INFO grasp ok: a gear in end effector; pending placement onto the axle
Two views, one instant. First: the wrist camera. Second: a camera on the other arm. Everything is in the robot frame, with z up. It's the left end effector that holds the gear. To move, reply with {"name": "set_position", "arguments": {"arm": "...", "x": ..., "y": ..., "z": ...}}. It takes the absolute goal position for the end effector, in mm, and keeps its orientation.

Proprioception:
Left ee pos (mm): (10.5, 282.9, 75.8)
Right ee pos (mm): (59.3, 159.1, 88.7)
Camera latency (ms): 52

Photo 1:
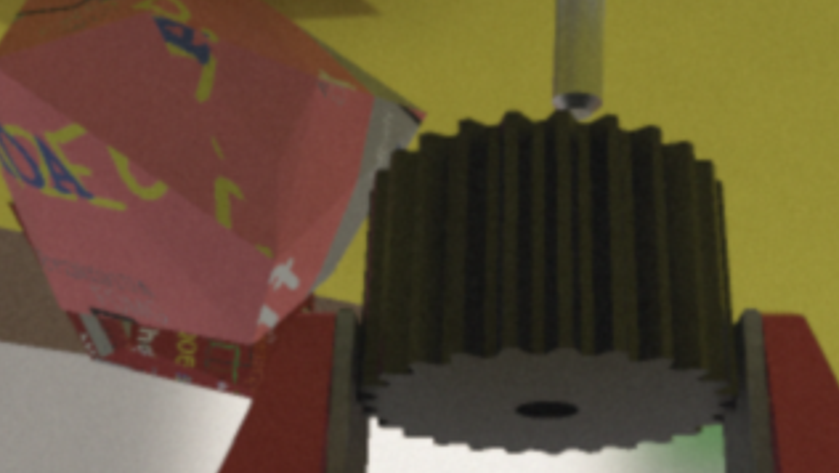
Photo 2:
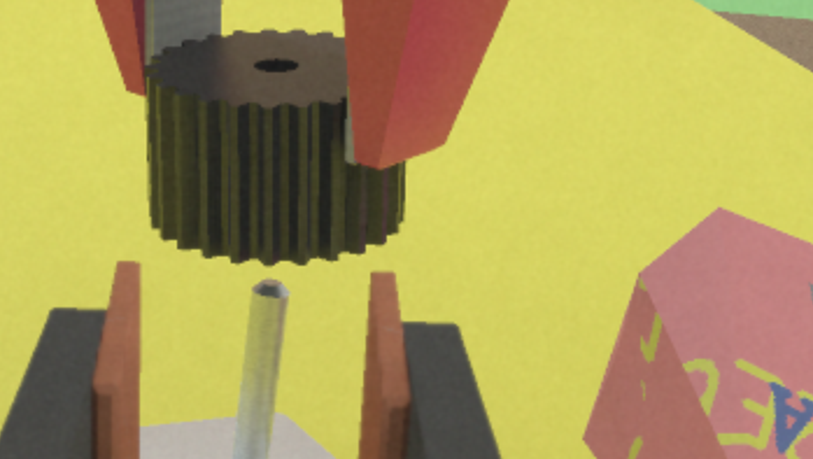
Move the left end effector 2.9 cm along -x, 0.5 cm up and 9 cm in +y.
{"name": "set_position", "arguments": {"arm": "left", "x": -18.5, "y": 372.9, "z": 80.8}}
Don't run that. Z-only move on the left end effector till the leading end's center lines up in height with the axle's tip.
{"name": "set_position", "arguments": {"arm": "left", "x": 10.5, "y": 282.9, "z": 63.0}}
